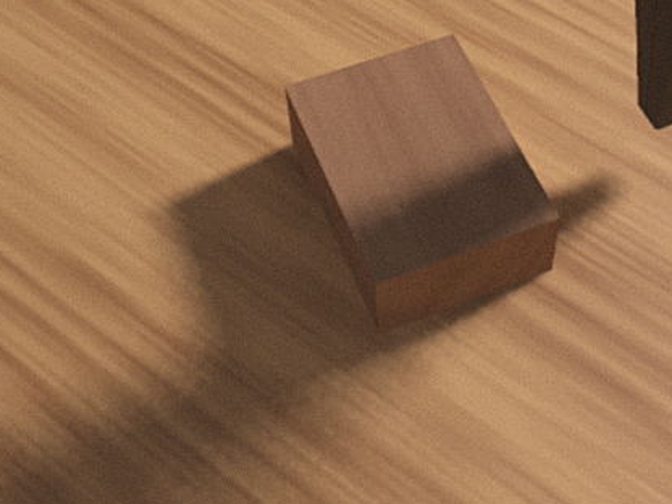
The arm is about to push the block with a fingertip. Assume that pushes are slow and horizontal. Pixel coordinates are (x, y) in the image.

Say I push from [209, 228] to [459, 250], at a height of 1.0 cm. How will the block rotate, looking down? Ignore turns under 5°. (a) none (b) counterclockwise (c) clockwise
b
